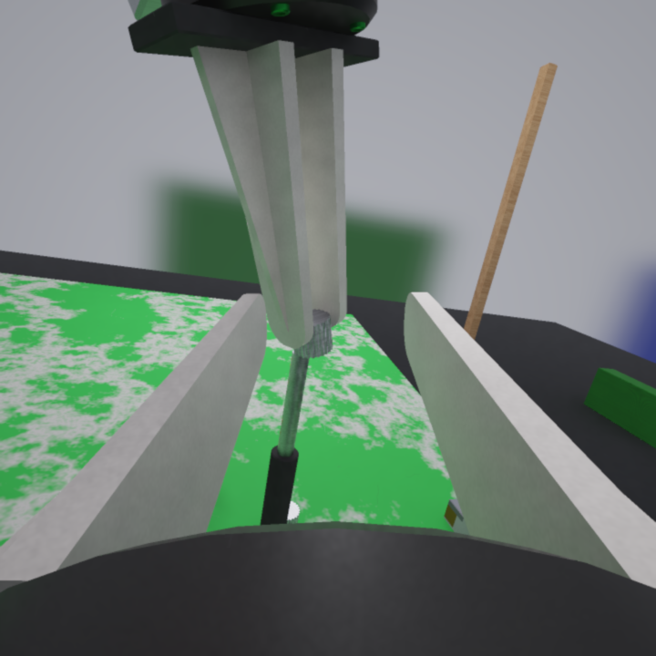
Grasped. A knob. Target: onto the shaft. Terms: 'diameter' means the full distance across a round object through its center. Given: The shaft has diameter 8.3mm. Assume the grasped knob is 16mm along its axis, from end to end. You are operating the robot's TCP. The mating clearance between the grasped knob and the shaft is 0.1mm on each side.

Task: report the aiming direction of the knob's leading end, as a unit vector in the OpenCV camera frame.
[0.09, 0.89, 0.45]
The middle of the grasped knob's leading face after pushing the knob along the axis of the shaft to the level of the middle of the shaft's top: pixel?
(312,354)
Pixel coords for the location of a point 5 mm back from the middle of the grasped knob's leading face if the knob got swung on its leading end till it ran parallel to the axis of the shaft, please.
(315,338)
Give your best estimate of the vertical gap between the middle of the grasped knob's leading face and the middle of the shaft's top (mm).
2.8
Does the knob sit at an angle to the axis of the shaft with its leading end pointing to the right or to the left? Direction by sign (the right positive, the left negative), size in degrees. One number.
14
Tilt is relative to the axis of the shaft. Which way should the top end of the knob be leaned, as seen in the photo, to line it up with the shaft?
Right
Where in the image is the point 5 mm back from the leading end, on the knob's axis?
(312,338)
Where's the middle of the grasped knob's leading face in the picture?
(313,348)
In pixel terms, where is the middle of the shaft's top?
(301,352)
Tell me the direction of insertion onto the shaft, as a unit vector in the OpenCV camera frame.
[-0.17, 0.94, 0.29]
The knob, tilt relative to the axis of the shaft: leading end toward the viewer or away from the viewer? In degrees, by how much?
10° away
